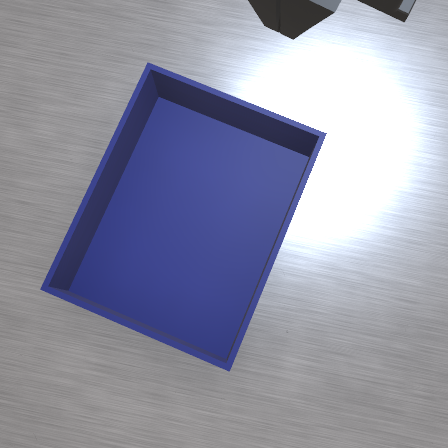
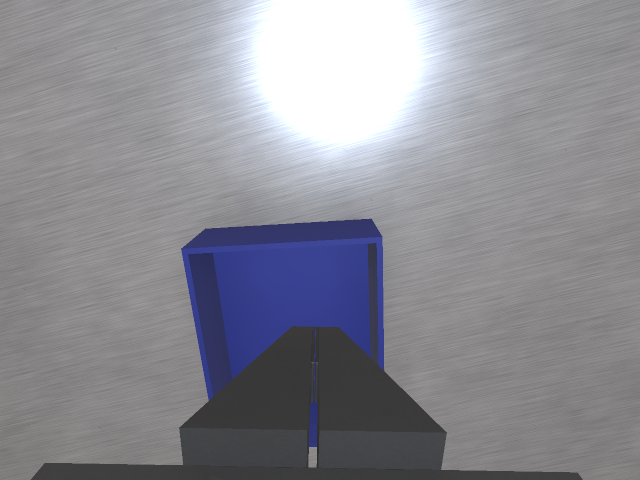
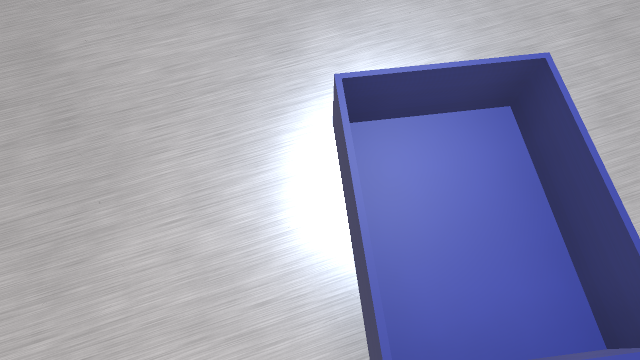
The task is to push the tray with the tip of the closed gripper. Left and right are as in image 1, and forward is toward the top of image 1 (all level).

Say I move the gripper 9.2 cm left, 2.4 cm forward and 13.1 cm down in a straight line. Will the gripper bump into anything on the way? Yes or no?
Yes
